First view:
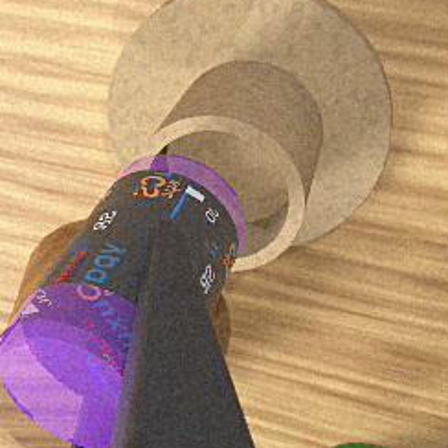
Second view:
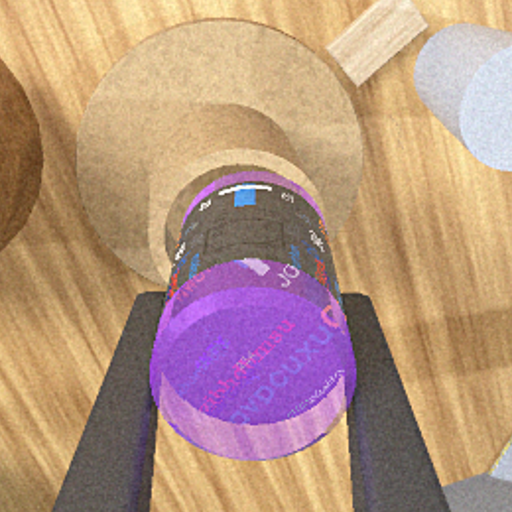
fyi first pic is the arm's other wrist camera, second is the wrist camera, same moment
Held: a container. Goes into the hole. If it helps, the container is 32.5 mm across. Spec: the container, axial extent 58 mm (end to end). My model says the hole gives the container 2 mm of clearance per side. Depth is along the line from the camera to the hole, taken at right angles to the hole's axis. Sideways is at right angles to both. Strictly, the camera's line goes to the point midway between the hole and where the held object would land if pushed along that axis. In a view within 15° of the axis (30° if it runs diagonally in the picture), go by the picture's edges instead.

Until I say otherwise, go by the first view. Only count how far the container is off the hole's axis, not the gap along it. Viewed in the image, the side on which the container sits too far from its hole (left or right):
Left

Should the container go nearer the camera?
No

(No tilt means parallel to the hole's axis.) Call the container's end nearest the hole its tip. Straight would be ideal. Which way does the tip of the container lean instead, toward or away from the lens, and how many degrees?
Toward the lens, 7.0°
